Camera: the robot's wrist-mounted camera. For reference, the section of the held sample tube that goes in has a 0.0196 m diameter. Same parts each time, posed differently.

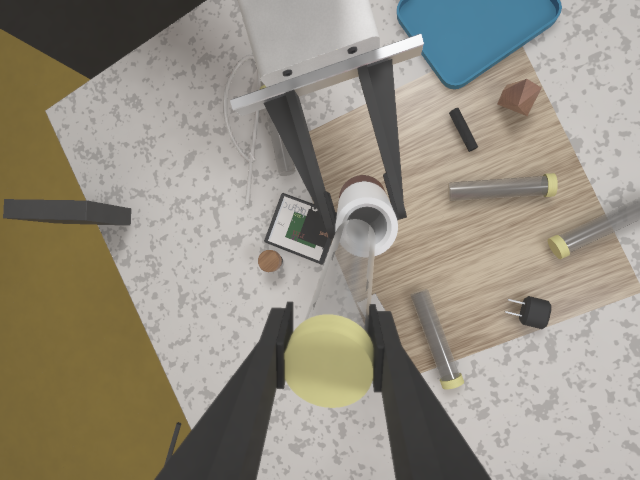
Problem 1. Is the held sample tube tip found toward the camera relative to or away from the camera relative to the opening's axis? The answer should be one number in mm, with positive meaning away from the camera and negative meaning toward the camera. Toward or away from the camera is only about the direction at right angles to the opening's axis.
2.3

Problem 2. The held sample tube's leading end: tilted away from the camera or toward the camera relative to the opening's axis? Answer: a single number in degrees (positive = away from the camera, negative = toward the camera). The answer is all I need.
-2

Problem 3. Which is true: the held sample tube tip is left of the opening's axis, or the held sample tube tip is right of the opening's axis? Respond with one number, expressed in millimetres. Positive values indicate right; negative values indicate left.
-5.9
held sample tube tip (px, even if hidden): (355,238)

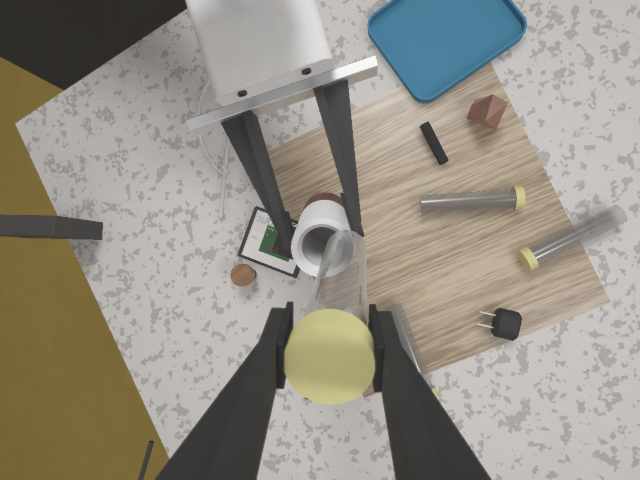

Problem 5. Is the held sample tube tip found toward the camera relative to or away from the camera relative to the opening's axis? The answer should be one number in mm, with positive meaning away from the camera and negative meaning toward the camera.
-0.8

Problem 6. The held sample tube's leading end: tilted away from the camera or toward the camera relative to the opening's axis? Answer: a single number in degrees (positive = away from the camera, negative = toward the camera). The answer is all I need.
0

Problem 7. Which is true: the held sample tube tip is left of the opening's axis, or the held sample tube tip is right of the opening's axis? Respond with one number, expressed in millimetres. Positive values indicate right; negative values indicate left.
11.7
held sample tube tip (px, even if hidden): (346,249)
